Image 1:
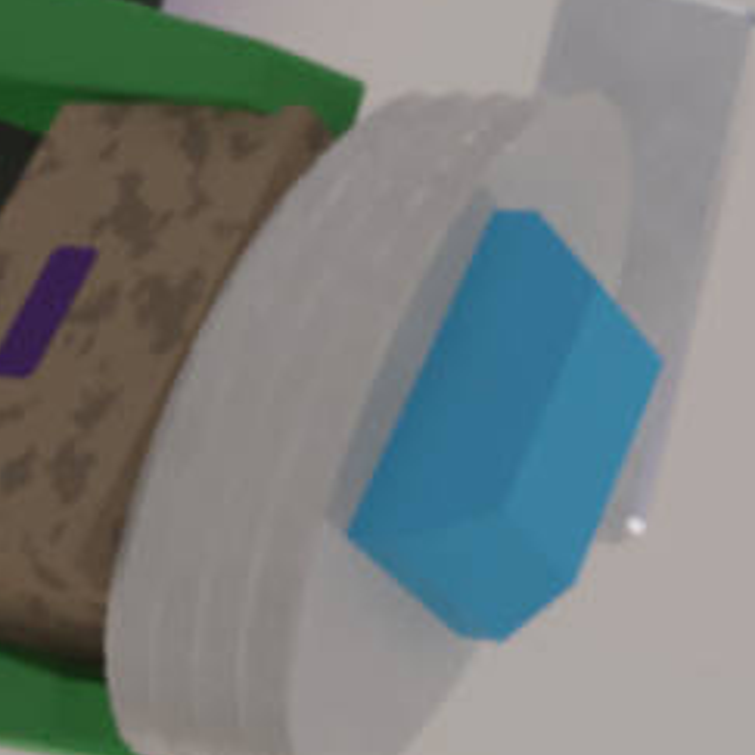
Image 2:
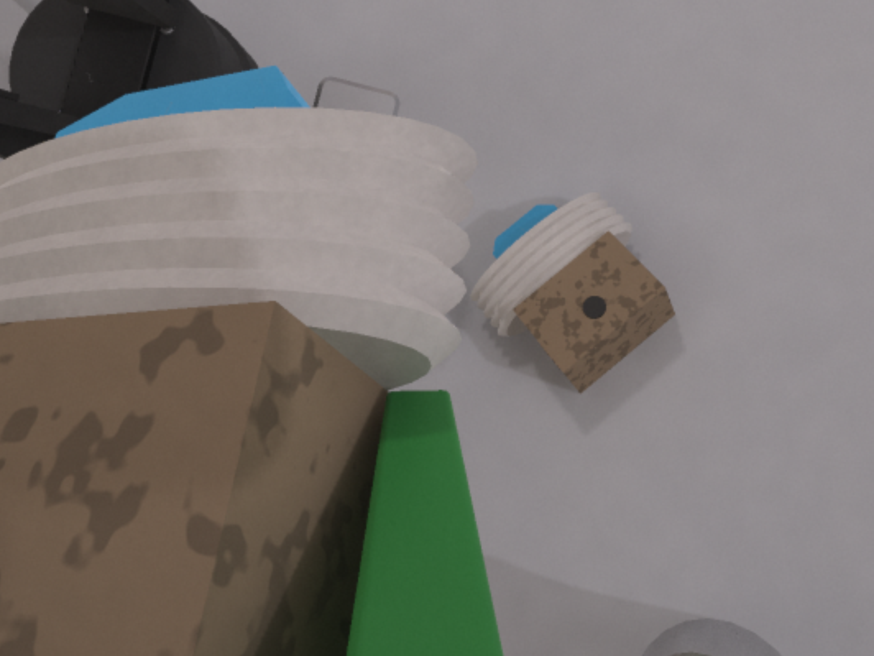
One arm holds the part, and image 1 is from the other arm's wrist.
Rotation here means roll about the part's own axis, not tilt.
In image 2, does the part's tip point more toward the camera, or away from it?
away
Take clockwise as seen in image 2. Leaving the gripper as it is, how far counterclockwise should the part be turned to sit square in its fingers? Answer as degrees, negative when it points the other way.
-19
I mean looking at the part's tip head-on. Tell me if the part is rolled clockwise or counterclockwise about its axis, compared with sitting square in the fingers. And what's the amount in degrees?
clockwise, 19°
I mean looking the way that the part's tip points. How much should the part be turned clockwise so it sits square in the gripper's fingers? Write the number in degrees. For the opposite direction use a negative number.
19
